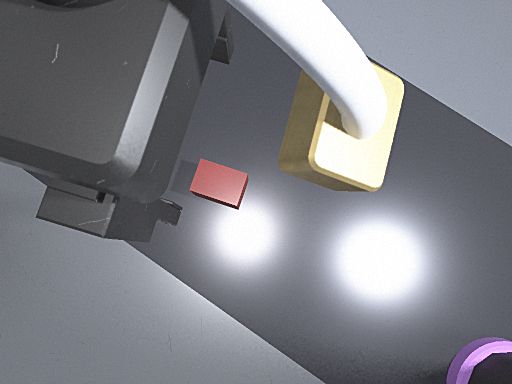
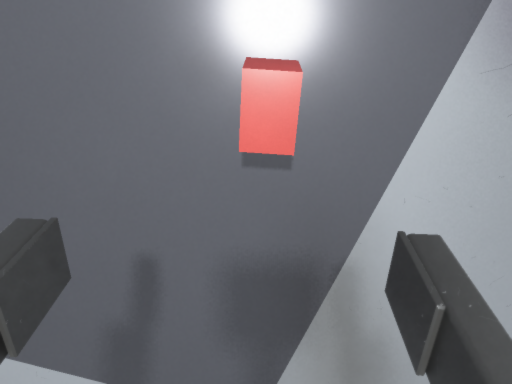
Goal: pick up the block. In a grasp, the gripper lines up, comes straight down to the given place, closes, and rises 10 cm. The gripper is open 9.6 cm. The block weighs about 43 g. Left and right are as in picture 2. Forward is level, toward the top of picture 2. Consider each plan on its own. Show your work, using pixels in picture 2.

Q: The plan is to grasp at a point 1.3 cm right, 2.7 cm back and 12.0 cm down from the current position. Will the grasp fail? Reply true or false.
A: Open fingertips: [189, 169] and [351, 176]
Their height above the table: 2.3 cm
Way in: clear.
Between the pads: nothing. They close 0.6 cm to the side of it.
Answer: true

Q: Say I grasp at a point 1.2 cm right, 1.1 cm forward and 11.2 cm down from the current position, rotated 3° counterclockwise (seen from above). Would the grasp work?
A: Open fingertips: [179, 114] and [359, 111]
Their height above the table: 3.1 cm
Way in: clear.
The fingers overlap it by 0.6 cm from their tips.
Width at the pads: 3.1 cm
Once gripped, the pads press on it head-on.
Weight: about 43 g
Center of mass: [269, 104], 0.1 cm horizontally from the middle of where it's gripped
The pads can hold that.
Answer: Yes.

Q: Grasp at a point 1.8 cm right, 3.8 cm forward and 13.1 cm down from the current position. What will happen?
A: Open fingertips: [192, 51] and [369, 57]
Their height above the table: 1.2 cm
Way in: clear.
The fingers overlap it by 2.4 cm from their tips.
Width at the pads: 3.0 cm
Once gripped, the pads press on it head-on.
Weight: about 43 g
Center of mass: [269, 104], 2.1 cm horizontally from the middle of where it's gripped
The pads can hold that.
Answer: It's held firmly, and lifts cleanly.
